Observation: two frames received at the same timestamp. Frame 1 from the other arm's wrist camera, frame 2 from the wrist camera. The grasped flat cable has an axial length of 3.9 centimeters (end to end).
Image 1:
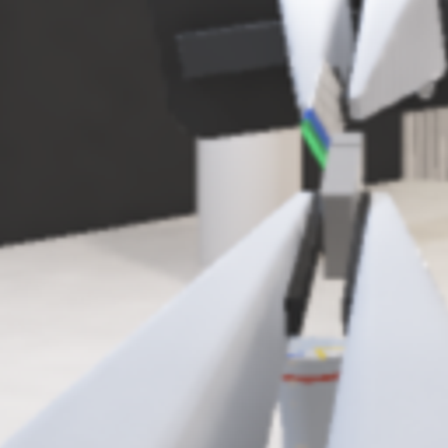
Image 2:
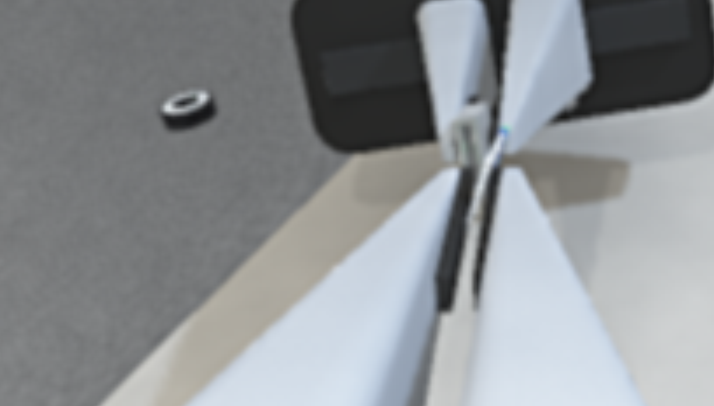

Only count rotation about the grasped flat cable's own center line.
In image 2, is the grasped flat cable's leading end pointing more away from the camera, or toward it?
Away
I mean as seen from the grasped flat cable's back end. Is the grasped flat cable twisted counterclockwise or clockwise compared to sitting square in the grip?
Clockwise
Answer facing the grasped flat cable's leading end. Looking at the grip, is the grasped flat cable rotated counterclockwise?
Yes
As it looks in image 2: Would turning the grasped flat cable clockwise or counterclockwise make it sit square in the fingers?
Counterclockwise
